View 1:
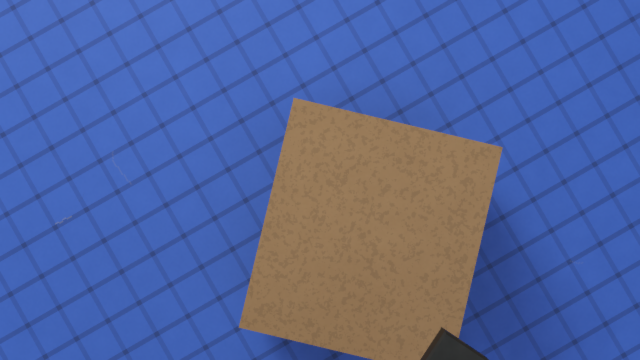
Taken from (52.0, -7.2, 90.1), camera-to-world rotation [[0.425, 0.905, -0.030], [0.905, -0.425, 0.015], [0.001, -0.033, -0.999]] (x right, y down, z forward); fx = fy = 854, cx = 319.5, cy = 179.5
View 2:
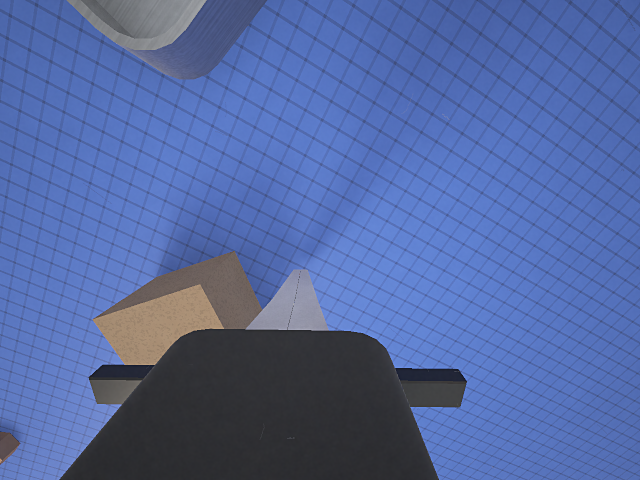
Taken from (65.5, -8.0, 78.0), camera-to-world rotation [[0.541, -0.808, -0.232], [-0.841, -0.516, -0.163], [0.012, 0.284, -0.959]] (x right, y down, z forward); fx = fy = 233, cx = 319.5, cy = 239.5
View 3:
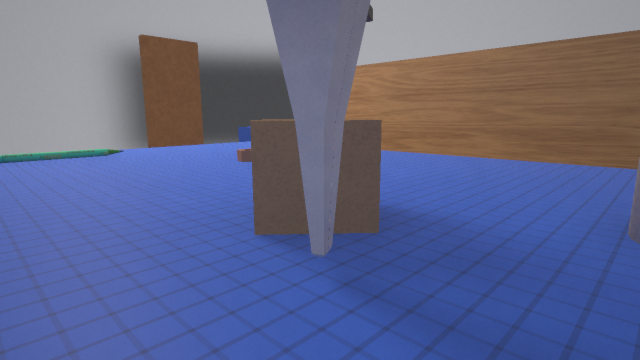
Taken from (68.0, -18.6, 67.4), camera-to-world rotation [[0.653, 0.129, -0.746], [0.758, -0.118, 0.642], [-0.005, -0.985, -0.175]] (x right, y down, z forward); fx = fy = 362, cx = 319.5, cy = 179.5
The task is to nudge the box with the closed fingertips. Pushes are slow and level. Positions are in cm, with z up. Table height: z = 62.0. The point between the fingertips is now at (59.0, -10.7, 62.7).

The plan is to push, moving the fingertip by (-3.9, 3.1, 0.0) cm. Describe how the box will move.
It slides along with almost no turn.

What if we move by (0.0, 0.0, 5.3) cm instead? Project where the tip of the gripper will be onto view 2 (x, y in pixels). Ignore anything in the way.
(293, 316)

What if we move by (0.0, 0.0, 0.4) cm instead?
(300, 274)
